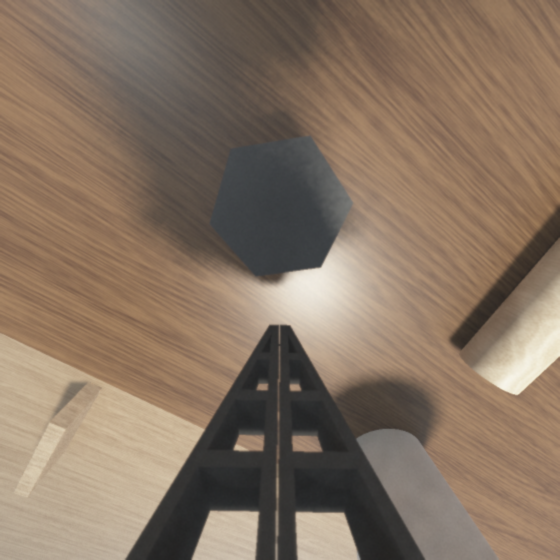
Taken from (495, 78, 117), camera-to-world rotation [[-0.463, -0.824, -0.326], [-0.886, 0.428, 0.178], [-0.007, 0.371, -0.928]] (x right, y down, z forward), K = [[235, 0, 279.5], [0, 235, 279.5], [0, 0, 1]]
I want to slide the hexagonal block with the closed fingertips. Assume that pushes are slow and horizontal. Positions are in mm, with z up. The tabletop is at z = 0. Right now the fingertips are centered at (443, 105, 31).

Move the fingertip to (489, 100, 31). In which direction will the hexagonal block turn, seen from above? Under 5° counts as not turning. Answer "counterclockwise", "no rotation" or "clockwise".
clockwise

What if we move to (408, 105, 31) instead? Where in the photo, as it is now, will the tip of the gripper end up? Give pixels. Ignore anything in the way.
(314, 387)

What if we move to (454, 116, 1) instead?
(253, 293)

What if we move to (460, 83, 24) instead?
(307, 270)
